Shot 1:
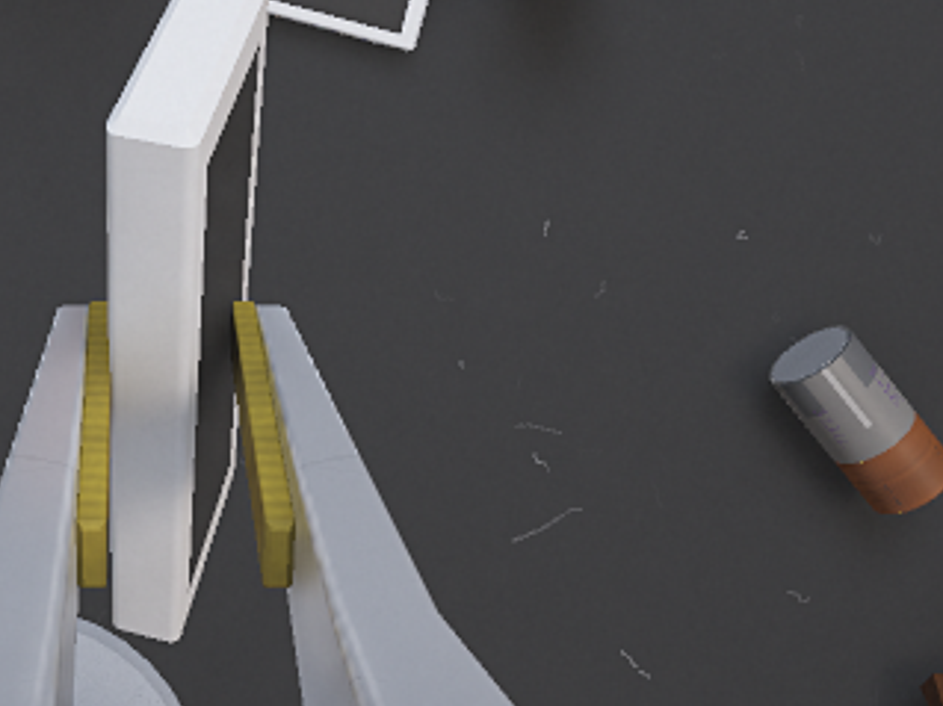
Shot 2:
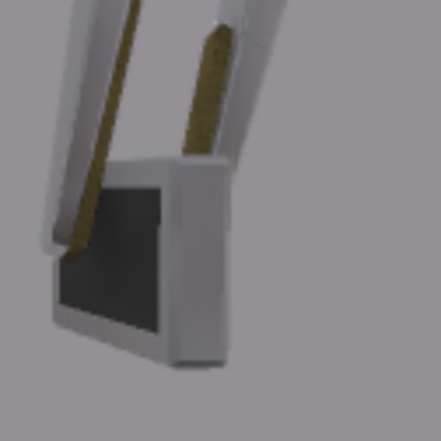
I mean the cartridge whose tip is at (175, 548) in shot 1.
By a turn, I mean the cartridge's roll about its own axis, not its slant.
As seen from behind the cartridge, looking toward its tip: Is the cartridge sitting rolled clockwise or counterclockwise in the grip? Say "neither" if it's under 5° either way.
Clockwise
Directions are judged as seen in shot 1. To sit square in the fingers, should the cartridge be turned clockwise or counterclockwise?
Counterclockwise
